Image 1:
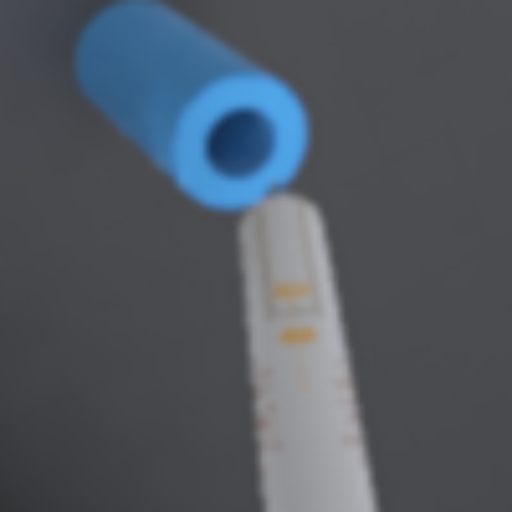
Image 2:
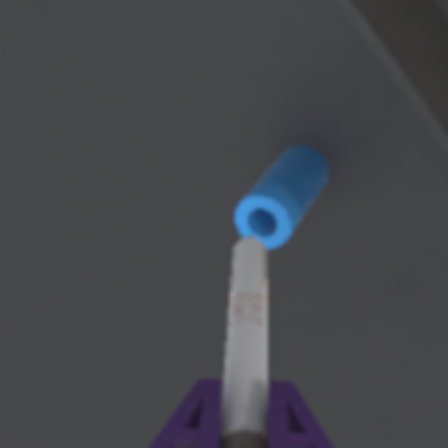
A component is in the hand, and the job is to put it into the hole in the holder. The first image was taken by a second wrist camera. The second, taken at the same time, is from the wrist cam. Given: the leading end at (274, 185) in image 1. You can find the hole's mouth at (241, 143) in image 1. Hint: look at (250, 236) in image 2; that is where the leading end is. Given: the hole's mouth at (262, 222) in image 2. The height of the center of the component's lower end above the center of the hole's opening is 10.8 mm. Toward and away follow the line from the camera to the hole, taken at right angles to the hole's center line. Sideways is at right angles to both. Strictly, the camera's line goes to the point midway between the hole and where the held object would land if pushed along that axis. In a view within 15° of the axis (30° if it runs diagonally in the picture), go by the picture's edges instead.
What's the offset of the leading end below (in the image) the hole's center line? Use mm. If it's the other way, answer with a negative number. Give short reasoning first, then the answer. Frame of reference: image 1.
Leading end at (274, 185), hole at (241, 143)
Gap along the axis ≈ 10.8 mm
Pushed straight in, it lands at (237, 155)
Its miss has a component of 11.9 px down in the image
Scale that way ≈ 8.08 px/mm
Offset = 11.9 / 8.08 = 1.5 mm
Answer: 1.5
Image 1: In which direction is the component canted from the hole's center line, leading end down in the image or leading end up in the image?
Up
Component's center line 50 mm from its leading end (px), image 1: (312, 453)
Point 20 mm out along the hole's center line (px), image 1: (314, 199)
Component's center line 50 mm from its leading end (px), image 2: (247, 330)
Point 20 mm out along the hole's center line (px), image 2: (236, 257)
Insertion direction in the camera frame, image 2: [0.40, -0.58, 0.71]
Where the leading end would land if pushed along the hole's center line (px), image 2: (264, 218)
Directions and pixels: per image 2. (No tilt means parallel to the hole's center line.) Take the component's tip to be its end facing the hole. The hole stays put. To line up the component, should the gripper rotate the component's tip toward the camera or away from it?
Rotate the tip 16° toward the camera.
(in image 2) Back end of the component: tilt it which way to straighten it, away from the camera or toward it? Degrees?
Away from the camera, 16°
